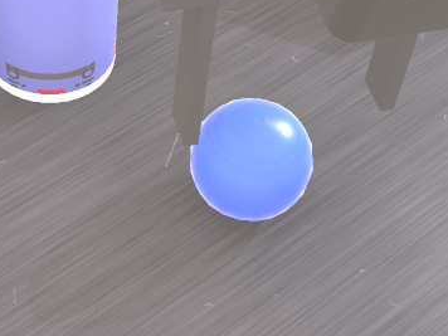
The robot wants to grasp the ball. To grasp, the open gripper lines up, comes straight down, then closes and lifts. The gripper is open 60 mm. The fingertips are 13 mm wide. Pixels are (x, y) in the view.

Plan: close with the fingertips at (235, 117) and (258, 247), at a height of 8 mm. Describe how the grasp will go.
It's held firmly, and lifts cleanly.
